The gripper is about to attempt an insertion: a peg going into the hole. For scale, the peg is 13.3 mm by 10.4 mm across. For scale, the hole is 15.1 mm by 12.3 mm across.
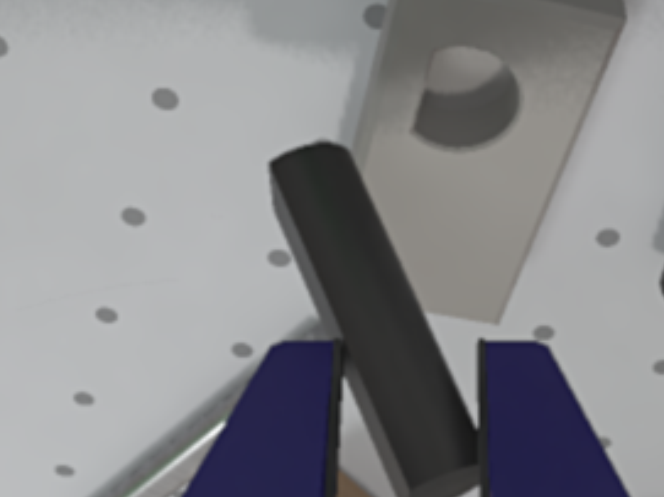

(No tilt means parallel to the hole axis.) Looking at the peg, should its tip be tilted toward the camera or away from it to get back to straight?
away
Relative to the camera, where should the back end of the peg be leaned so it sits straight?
Toward the camera
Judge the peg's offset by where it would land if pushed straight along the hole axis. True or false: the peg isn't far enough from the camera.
False
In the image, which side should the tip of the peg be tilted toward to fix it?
Right
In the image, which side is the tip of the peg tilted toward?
Left
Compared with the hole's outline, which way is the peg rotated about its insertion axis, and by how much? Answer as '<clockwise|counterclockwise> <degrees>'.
counterclockwise 14
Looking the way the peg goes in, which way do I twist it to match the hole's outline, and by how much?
Clockwise, 14°
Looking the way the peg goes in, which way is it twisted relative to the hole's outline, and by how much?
Counterclockwise, 14°
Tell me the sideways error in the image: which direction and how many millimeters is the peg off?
Left, 18.9 mm
